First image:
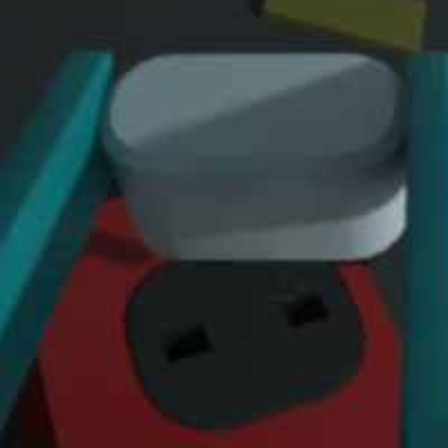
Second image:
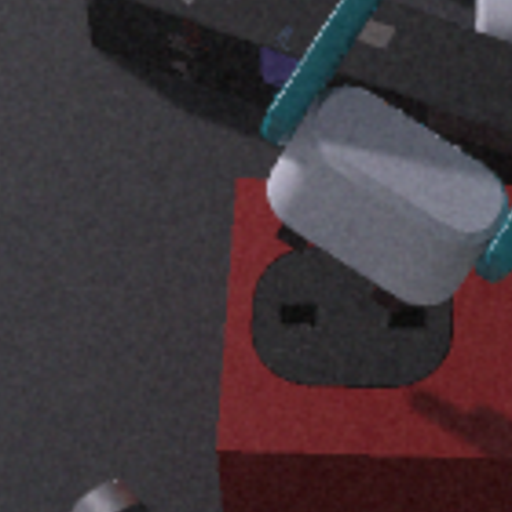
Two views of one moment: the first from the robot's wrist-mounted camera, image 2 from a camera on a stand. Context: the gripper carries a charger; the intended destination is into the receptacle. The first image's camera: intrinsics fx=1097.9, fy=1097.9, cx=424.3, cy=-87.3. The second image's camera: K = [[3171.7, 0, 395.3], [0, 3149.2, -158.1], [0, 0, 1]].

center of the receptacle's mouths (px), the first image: (247, 325)
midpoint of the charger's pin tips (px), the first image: (283, 255)
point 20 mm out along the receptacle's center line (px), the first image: (271, 259)
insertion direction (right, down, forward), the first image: [-0.29, 0.76, 0.58]
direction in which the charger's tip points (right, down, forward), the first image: [0.00, 0.70, 0.71]
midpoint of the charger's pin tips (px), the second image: (338, 270)
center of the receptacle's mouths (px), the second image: (352, 315)
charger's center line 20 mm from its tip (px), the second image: (370, 220)
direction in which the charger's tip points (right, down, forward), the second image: [-0.32, 0.58, 0.75]
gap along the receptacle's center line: 19.2 mm
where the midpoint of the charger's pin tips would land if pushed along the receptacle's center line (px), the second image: (340, 318)
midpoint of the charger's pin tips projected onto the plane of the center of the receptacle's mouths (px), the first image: (259, 318)
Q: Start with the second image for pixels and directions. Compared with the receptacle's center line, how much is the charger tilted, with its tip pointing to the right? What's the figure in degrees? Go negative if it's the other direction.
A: -18.6
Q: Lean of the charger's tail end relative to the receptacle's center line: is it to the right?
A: yes
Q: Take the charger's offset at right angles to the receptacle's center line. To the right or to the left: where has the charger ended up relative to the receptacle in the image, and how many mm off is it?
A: To the left, 2.6 mm
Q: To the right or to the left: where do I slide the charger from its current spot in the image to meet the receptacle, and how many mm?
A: To the right, 2.6 mm
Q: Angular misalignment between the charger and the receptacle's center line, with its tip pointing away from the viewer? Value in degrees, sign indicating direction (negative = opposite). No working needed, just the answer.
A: 1.2
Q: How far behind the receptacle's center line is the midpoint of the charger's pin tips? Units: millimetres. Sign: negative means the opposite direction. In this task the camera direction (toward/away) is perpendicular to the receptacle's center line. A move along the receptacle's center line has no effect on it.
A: -0.5
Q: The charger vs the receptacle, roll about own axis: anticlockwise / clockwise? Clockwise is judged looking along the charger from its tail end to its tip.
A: clockwise
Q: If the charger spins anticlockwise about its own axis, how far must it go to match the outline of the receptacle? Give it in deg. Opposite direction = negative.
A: 25.5
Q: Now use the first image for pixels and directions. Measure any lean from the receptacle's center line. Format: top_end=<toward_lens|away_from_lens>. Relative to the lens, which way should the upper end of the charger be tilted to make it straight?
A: top_end=away_from_lens
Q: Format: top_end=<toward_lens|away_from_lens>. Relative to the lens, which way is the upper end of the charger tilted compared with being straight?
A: top_end=toward_lens
